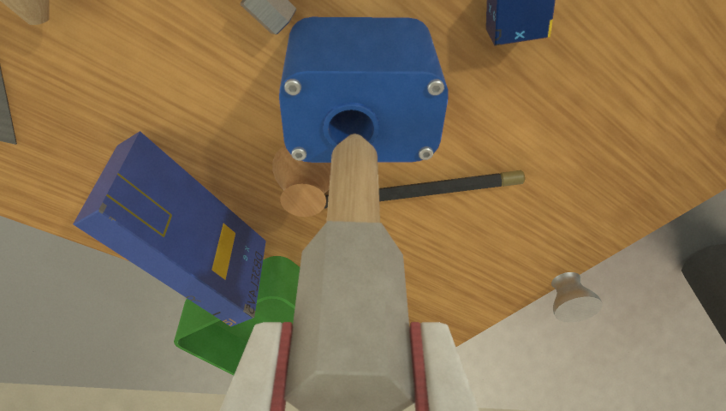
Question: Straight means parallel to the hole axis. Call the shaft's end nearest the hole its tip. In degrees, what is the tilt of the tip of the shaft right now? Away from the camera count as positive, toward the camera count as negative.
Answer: +2°
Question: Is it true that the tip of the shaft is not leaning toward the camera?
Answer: Yes
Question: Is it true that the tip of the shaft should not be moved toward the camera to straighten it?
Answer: No
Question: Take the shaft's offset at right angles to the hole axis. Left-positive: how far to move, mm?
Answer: 1.3 mm
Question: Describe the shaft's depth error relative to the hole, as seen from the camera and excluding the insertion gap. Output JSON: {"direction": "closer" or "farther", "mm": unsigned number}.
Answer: {"direction": "farther", "mm": 4.9}
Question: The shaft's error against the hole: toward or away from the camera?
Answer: Away
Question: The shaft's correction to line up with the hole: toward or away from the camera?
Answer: Toward
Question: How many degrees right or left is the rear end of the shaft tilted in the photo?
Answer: 2° left.
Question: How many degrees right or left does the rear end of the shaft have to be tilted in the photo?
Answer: 2° right.
